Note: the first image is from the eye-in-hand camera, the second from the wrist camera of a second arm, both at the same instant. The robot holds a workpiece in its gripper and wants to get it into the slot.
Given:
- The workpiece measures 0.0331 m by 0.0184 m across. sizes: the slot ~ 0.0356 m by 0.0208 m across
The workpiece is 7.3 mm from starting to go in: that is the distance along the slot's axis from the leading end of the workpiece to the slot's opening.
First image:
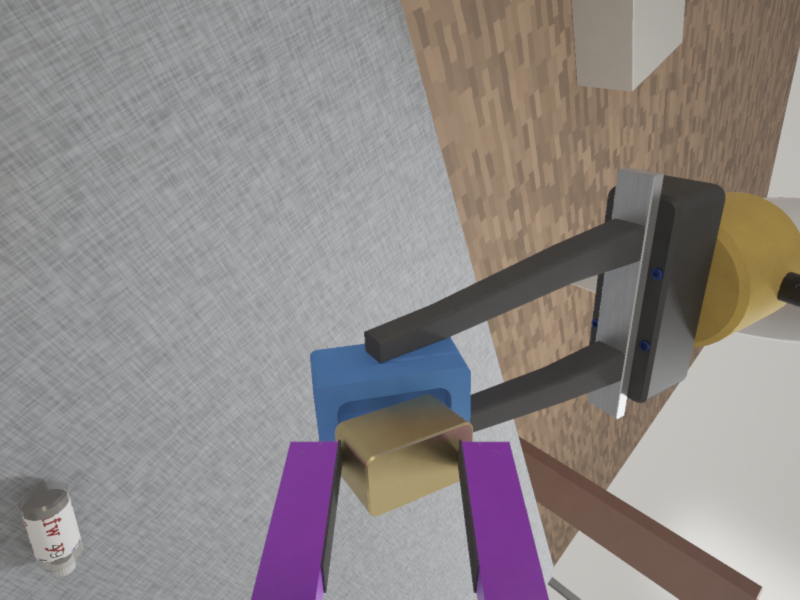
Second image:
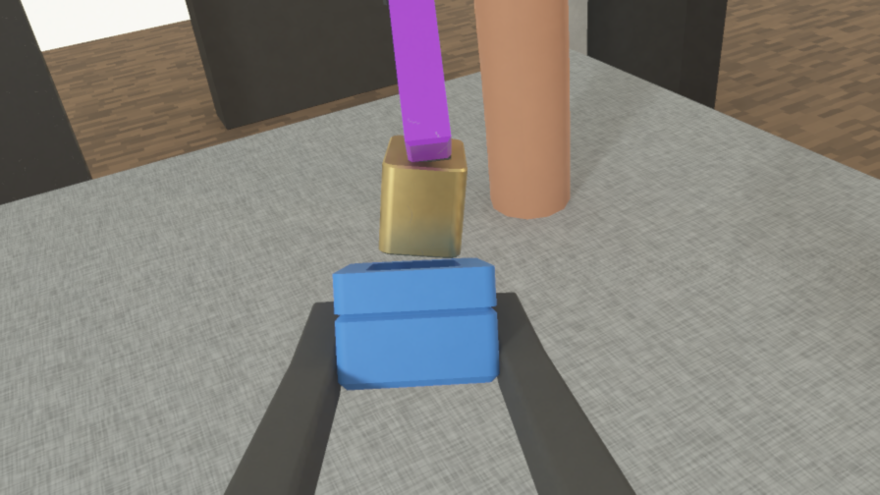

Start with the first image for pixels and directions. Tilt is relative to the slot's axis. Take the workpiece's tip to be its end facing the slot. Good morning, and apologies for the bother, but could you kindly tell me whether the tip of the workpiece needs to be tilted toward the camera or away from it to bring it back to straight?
Toward
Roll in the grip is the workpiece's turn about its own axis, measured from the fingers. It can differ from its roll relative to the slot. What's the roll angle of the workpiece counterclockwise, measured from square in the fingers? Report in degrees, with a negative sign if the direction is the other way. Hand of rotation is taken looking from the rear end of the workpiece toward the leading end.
3
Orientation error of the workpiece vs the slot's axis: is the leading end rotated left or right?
left
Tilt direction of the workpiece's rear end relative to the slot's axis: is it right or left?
right
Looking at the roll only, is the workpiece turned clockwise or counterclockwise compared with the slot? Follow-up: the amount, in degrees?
clockwise, 2°
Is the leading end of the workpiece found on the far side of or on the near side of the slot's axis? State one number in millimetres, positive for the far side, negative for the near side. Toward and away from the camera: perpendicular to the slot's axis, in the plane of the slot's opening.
-2.8
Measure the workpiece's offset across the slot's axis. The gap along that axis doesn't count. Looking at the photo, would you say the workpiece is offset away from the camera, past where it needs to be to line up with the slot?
No
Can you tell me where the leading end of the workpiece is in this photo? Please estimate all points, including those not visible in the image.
[387, 433]
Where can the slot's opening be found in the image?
[396, 422]
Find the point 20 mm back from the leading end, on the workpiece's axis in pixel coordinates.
[423, 468]
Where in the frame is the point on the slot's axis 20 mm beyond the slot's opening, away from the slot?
[409, 466]
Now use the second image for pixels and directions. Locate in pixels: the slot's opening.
[413, 264]
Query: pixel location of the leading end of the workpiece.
[420, 233]
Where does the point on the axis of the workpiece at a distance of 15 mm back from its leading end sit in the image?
[424, 172]
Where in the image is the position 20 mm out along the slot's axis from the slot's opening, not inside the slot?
[409, 179]
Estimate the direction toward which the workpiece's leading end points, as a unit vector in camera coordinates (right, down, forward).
[-0.07, 0.94, 0.33]
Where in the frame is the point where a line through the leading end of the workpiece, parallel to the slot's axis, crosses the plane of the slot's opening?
[422, 263]
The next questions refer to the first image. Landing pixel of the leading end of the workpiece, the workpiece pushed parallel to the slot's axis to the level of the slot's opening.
[383, 418]
